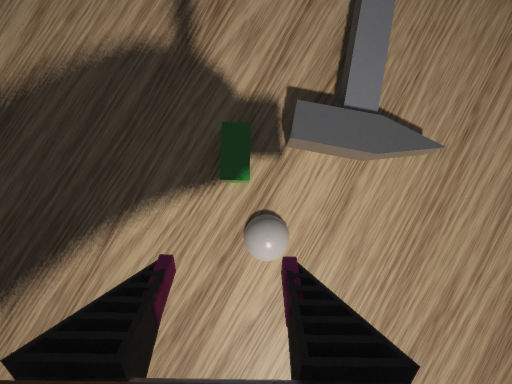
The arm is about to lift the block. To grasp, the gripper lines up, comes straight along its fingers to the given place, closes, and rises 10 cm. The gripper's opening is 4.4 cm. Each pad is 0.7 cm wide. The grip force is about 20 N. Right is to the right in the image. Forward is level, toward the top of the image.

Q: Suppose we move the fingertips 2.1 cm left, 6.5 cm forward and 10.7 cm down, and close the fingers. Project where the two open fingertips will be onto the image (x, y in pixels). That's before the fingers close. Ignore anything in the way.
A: (186, 156) and (241, 157)

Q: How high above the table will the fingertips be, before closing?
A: 0.6 cm

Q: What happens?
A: A finger hits the block on the way in.

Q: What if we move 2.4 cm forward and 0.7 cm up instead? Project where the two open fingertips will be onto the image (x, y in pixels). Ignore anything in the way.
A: (171, 205) and (283, 207)

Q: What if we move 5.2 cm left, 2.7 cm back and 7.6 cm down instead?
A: (125, 285) and (192, 286)

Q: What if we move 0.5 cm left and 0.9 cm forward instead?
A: (164, 241) and (270, 243)

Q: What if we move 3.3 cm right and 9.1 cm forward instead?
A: (254, 51) and (355, 54)

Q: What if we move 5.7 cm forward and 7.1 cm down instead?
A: (205, 157) and (270, 159)

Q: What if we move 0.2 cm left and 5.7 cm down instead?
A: (197, 246) and (269, 247)

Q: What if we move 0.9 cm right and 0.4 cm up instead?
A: (194, 264) and (304, 266)

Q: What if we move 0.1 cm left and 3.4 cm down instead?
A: (190, 251) and (273, 253)
